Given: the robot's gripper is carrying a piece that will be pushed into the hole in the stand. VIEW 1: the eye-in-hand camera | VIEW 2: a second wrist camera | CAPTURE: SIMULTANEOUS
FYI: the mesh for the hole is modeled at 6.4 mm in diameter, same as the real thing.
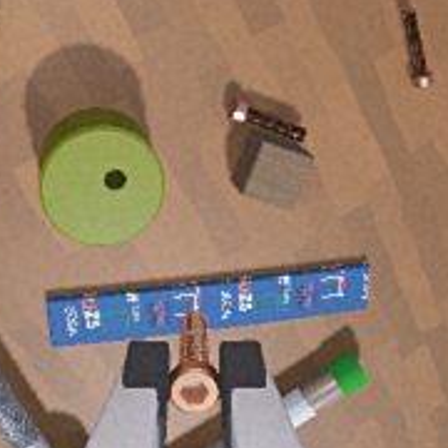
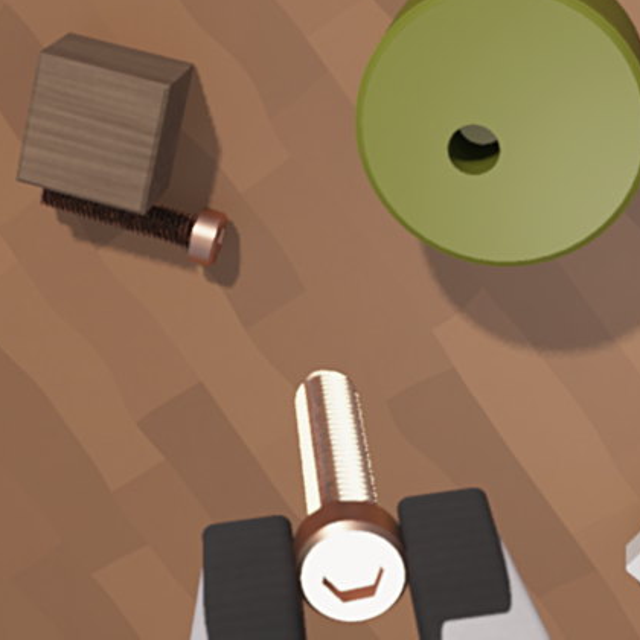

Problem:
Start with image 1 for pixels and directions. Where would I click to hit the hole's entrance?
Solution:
(115, 180)

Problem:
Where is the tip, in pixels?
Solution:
(194, 322)

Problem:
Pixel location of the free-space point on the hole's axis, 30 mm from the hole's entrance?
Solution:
(127, 220)

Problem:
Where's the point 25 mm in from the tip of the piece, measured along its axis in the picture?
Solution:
(194, 389)

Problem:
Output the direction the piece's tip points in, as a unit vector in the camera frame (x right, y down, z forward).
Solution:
[0.00, -0.24, 0.97]

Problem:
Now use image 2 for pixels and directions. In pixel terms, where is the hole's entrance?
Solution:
(473, 149)

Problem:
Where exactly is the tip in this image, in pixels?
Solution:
(326, 396)

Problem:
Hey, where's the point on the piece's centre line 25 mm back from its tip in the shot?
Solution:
(351, 568)

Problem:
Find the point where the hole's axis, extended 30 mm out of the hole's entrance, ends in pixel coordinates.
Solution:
(453, 219)

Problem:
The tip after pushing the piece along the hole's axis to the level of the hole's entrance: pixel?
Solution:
(423, 151)

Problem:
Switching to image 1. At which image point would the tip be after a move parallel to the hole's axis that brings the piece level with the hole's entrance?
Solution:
(137, 179)

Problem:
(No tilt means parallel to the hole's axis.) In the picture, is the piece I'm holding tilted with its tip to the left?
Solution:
No

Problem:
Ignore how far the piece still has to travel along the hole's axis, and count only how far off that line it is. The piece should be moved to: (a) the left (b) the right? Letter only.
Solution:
a

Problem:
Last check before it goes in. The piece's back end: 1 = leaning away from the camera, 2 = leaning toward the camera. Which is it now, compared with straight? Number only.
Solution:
2

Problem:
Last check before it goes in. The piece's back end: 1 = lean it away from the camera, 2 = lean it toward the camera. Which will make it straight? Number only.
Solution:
1

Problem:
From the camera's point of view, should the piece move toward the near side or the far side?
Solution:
Toward the near side.

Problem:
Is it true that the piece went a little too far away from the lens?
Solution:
Yes
